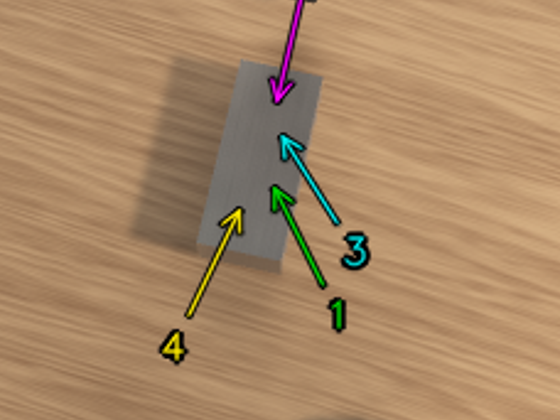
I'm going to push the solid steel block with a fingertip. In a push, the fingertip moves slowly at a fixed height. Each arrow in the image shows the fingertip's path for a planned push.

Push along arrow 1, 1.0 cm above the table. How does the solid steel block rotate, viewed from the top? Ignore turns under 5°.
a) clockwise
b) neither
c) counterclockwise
a
